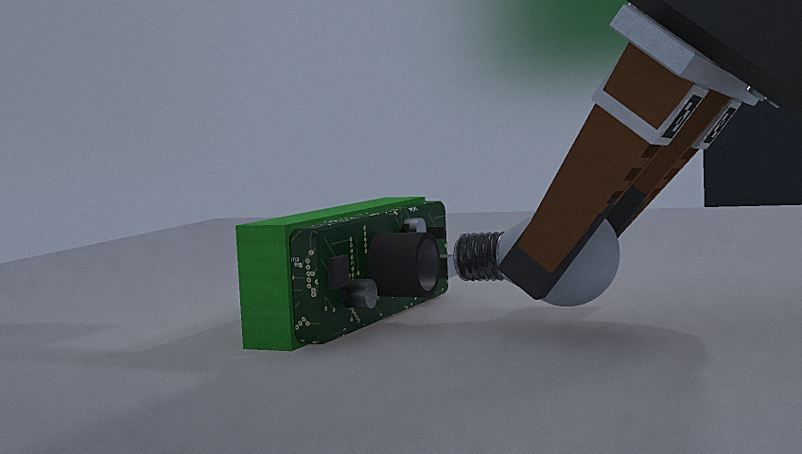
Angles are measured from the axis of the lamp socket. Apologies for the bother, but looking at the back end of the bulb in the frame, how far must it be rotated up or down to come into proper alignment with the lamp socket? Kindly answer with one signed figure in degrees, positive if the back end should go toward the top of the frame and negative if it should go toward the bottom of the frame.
-2°

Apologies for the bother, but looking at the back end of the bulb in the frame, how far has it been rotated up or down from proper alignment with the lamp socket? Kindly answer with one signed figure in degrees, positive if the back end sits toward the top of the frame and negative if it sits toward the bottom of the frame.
+2°

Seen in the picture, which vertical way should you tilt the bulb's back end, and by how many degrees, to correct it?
Down, 2°

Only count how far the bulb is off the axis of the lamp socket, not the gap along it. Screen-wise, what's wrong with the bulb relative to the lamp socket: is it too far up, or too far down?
It's too far up on the screen.

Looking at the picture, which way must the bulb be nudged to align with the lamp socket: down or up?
Down

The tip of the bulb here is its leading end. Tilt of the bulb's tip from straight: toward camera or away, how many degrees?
Away, 4°

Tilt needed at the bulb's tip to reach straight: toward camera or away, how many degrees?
Toward, 4°
